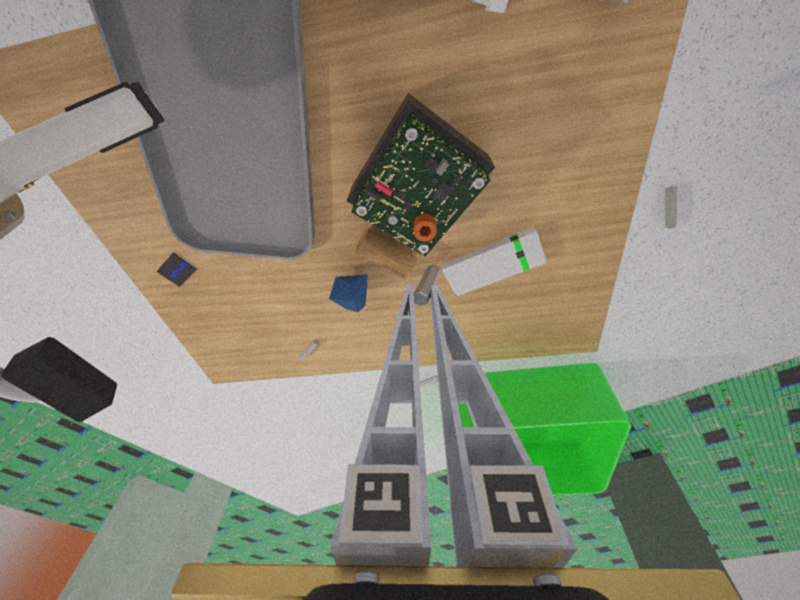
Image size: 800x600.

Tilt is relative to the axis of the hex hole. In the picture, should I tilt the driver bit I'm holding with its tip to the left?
Yes
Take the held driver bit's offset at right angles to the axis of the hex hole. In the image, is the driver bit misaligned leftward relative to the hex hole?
No
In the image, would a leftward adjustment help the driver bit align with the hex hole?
Yes
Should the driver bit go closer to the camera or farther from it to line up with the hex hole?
Farther
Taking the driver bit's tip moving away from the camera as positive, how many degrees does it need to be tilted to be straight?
-12.4°
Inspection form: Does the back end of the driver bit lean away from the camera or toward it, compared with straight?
The back end leans 12.4° toward the camera.
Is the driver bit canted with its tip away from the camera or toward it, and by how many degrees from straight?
Tip away from the camera, 12.4°
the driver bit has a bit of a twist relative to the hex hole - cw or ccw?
cw
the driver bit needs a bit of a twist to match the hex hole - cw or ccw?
ccw
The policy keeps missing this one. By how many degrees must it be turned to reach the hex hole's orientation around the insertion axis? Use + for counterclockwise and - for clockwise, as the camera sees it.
22.5°
